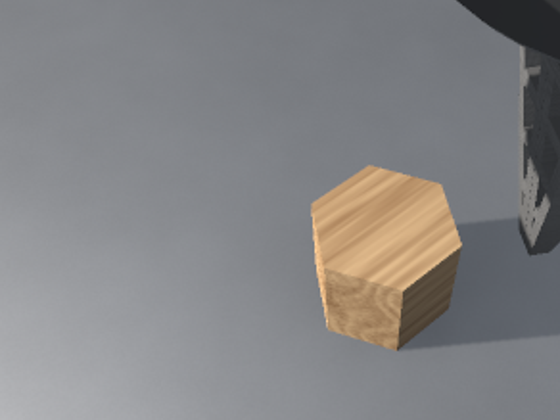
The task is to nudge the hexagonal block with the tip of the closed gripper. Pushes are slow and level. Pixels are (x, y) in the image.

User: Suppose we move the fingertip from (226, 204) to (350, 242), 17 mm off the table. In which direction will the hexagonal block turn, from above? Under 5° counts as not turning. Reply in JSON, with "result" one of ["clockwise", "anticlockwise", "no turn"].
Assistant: {"result": "no turn"}
